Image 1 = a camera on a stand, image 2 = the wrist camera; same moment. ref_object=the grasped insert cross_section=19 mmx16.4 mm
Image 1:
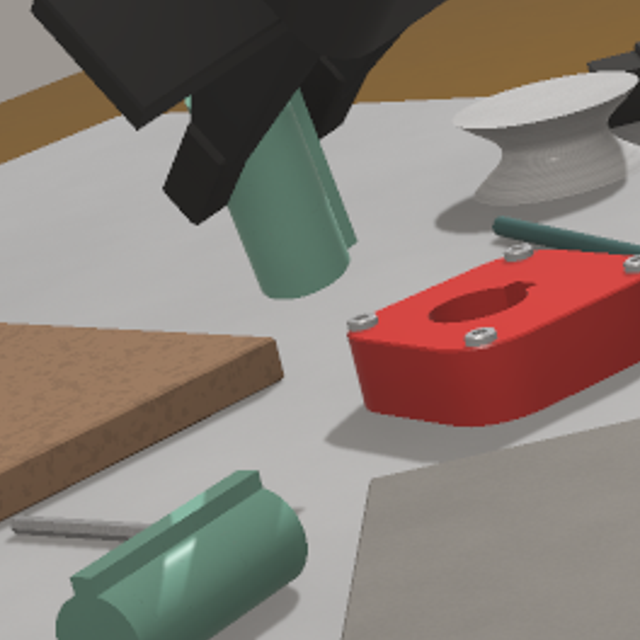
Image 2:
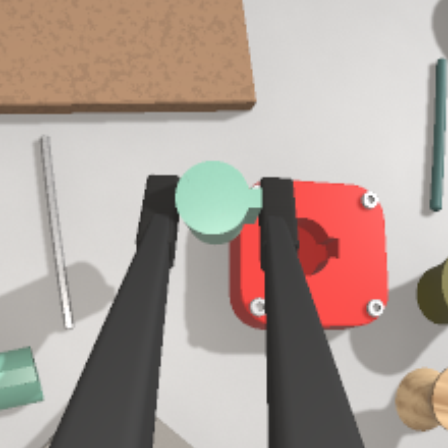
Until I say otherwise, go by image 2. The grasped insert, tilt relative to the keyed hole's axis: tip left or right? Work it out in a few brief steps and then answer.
Tip at (215, 215)
30 mm back along its center line: (213, 202)
If it were straight, that would be at (242, 184)
The difference has a component of 28.4 px left
At about 4.2 px/mm, that's 28.4 / 4.2 = 6.8 mm
Its tail end leans asin(6.8 / 30) = 13° that way, so its tip points right
Final answer: right
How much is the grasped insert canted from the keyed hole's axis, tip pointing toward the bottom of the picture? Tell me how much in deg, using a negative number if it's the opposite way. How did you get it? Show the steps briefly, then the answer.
Tip at (215, 215)
30 mm back along its center line: (213, 202)
If it were straight, that would be at (242, 184)
The difference has a component of 18.6 px toward the bottom of the picture
At about 4.12 px/mm, that's 18.6 / 4.12 = 4.5 mm
Its tail end leans asin(4.5 / 30) = 9° that way, so its tip points toward the top of the picture
Final answer: -9
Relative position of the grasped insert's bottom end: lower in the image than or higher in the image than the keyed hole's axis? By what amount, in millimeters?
3.9 mm higher
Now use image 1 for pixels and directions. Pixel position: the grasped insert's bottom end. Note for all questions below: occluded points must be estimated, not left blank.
(305, 272)
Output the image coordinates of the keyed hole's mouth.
(477, 304)
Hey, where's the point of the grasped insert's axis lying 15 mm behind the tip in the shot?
(277, 200)
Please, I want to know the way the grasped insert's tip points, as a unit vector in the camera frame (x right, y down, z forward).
[0.26, 0.86, 0.44]
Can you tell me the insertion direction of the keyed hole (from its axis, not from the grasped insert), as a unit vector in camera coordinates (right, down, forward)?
[0.21, 0.96, 0.19]
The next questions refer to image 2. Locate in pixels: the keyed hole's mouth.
(303, 246)
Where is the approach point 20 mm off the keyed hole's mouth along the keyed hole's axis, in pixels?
(326, 232)
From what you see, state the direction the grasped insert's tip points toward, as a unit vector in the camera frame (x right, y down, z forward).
[-0.01, 0.26, 0.97]
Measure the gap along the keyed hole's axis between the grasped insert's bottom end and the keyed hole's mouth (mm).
17.1
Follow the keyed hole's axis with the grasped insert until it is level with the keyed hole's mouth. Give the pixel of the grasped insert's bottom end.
(203, 229)
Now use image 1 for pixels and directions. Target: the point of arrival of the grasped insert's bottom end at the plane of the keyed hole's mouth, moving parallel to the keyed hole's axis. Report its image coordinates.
(328, 364)
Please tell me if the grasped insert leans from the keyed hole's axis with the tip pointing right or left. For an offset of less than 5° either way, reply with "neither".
right
